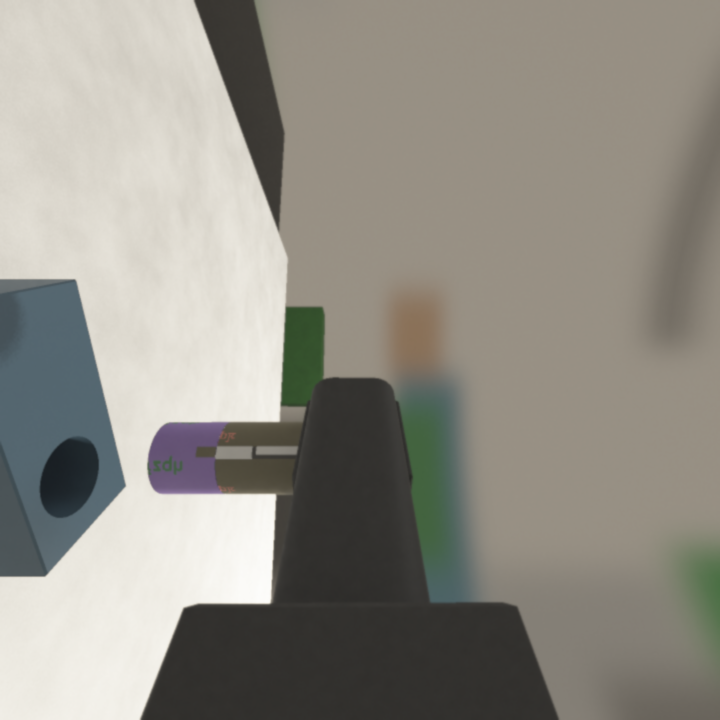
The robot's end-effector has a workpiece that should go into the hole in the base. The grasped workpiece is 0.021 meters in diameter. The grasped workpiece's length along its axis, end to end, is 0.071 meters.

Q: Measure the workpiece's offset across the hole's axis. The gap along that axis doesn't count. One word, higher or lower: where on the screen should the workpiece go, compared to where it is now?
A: lower

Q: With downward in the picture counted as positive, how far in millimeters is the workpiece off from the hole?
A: -5 mm

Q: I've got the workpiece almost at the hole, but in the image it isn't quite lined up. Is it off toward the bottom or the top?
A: top

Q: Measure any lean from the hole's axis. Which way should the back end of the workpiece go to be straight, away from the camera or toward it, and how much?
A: Away from the camera, 2.3 degrees.
